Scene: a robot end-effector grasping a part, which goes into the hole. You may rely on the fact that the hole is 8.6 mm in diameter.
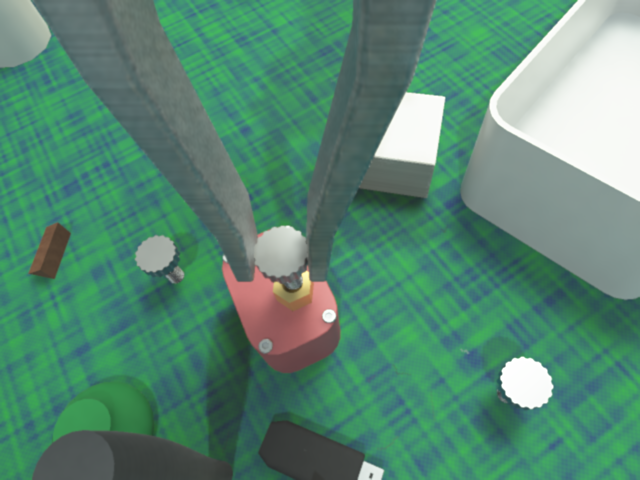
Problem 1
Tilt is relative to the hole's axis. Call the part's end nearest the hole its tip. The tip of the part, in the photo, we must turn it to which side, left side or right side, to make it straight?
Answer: left

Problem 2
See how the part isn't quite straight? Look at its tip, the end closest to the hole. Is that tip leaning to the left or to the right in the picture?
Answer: Right

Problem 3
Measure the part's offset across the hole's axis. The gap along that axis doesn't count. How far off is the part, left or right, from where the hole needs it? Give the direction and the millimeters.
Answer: 0.8 mm right

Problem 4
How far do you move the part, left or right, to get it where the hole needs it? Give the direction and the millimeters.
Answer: 0.8 mm left
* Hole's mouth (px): (292, 282)
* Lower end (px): (293, 280)
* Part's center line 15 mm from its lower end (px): (287, 266)
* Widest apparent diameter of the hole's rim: 22 px
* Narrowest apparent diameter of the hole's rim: 20 px
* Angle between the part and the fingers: 10°
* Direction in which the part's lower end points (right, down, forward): [0.09, 0.42, 0.90]
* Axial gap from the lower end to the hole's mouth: 1.6 mm
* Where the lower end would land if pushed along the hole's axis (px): (294, 281)
